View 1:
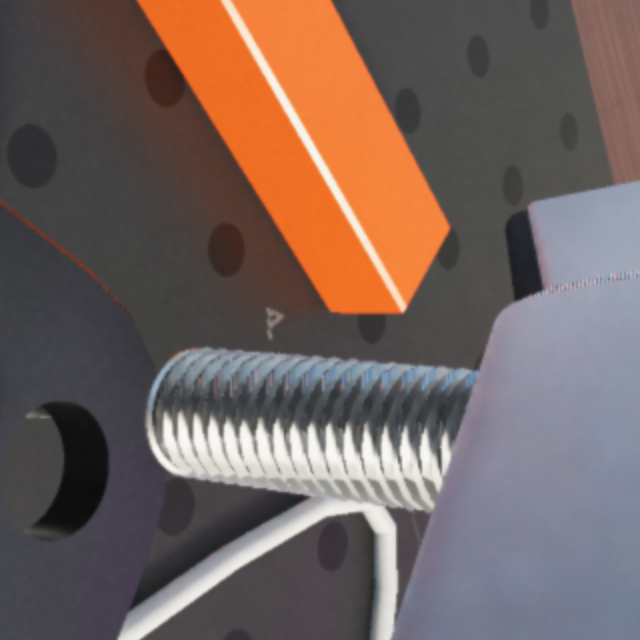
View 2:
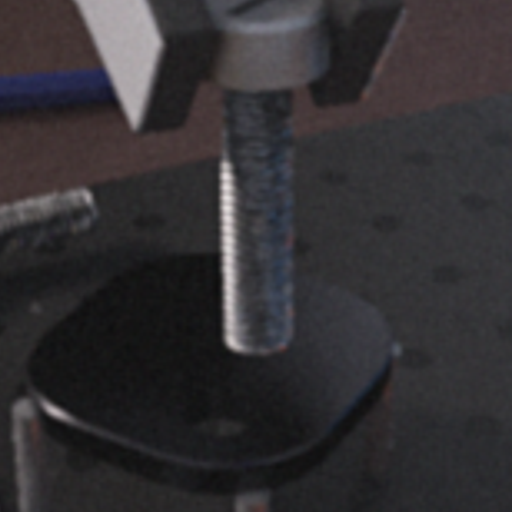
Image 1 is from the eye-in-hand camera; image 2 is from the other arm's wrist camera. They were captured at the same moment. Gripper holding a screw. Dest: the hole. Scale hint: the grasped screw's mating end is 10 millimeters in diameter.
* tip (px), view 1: [189, 411]
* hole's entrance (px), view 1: [57, 470]
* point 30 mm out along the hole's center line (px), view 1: [352, 499]
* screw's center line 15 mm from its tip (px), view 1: [338, 428]
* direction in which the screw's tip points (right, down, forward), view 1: [-0.80, -0.02, 0.60]
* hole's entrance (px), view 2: [220, 412]
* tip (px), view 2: [258, 338]
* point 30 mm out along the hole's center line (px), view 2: [223, 241]
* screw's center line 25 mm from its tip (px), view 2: [258, 184]
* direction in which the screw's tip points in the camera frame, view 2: [0.01, 0.81, 0.59]
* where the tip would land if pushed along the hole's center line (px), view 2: [255, 415]
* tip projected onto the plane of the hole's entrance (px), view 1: [63, 403]

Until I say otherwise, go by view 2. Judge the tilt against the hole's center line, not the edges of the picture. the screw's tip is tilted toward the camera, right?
yes

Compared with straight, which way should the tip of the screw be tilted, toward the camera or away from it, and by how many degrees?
Away from the camera, 3.2°

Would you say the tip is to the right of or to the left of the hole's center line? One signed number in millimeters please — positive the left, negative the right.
-5.4

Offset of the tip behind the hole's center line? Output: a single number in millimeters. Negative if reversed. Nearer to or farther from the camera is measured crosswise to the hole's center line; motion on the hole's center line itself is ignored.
-0.5

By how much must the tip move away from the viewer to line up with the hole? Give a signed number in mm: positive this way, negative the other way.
0.5
